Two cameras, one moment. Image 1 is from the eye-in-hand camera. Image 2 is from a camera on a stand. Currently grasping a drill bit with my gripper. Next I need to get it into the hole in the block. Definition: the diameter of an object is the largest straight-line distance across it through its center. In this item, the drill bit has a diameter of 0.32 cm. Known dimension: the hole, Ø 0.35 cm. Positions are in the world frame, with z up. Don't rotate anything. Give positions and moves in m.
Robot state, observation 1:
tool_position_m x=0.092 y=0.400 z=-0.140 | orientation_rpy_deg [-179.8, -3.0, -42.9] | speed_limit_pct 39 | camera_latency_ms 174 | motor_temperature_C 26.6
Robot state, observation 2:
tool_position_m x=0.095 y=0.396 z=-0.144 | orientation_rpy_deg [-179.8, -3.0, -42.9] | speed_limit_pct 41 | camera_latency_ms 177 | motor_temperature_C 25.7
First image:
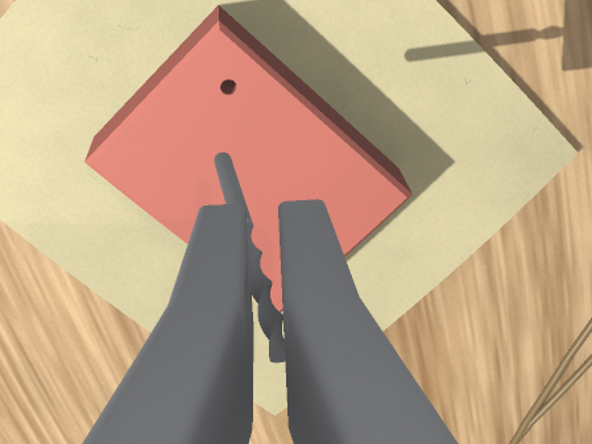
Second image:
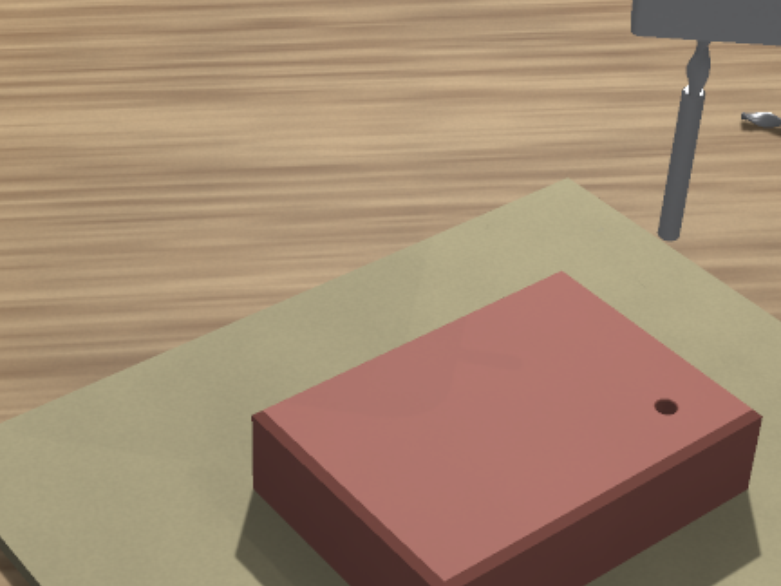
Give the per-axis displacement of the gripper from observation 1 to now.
x=0.003 y=-0.004 z=-0.004
